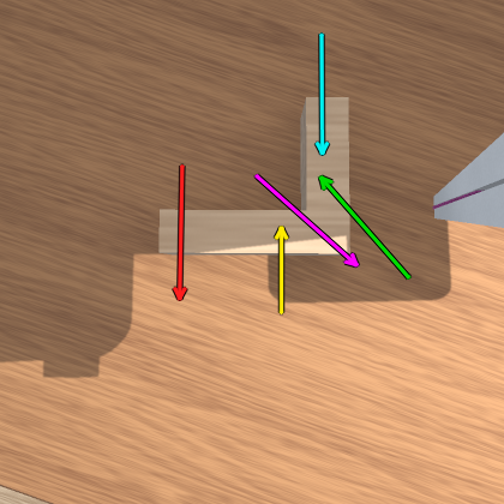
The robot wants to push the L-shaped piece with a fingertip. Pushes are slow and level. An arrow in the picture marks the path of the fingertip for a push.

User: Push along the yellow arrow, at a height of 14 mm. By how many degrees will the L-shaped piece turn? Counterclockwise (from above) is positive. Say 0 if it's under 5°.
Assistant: 0
